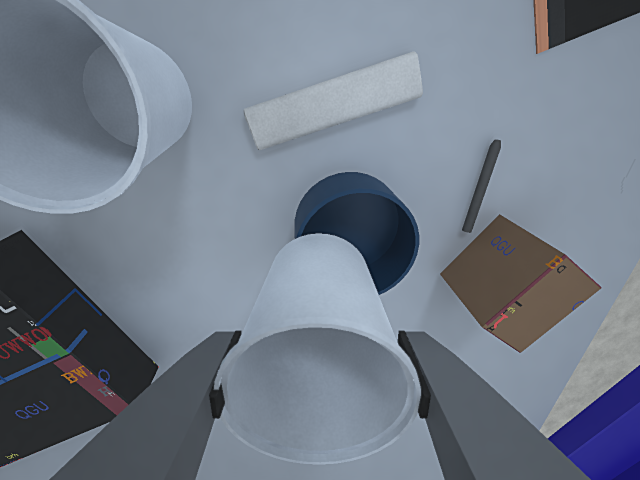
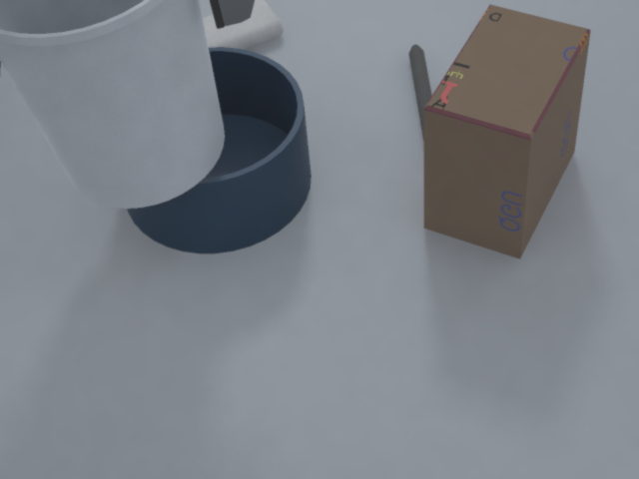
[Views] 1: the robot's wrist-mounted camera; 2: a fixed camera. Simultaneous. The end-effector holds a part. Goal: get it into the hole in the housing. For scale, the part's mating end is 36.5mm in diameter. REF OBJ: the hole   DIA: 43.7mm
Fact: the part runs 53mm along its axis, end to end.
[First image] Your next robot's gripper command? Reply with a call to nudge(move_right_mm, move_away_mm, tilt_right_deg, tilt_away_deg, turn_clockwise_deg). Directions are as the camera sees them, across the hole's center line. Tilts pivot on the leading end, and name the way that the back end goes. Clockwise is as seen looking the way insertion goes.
nudge(16.6, -6.5, 5, 1, 0)
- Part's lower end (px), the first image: (319, 277)
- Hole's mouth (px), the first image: (357, 249)
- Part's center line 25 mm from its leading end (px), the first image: (318, 321)
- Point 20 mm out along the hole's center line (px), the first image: (369, 278)
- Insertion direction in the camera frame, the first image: [-0.08, -0.43, 0.90]
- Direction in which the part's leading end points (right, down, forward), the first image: [0.01, -0.44, 0.90]
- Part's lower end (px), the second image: (145, 147)
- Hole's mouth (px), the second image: (204, 111)
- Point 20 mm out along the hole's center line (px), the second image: (191, 44)
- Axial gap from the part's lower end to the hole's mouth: 0.0017 m
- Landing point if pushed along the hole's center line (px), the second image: (146, 152)
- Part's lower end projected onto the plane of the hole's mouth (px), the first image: (319, 274)
